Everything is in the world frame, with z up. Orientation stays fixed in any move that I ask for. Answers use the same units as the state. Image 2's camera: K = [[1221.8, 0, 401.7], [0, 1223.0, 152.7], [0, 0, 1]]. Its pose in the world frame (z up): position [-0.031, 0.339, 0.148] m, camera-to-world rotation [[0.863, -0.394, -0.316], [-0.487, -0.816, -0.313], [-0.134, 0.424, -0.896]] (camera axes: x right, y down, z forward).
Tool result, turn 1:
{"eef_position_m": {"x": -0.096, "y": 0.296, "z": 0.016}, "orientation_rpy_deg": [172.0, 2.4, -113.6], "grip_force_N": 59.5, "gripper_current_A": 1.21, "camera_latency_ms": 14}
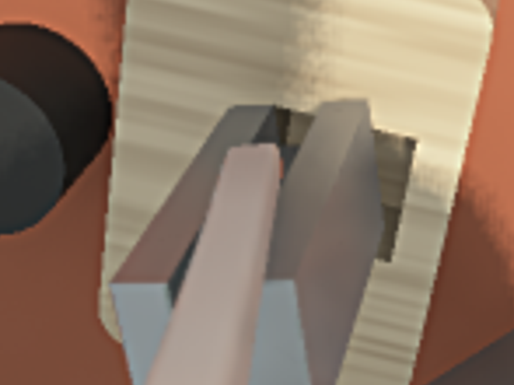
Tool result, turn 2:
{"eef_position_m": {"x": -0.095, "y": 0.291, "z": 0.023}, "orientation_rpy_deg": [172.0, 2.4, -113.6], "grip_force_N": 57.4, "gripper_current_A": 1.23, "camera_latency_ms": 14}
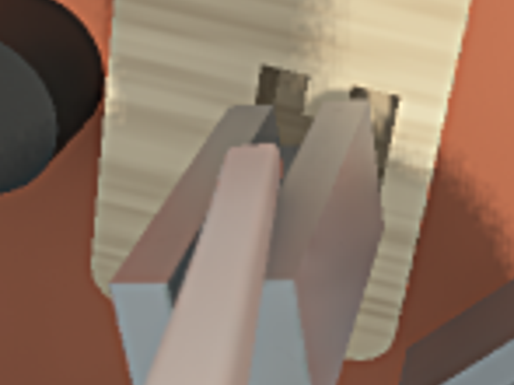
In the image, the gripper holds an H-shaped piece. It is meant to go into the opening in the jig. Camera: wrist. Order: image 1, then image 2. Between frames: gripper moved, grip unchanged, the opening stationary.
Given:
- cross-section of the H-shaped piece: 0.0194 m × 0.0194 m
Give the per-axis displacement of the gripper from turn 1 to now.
{"x": 0.001, "y": -0.005, "z": 0.007}
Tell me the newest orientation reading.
[172.0, 2.4, -113.6]
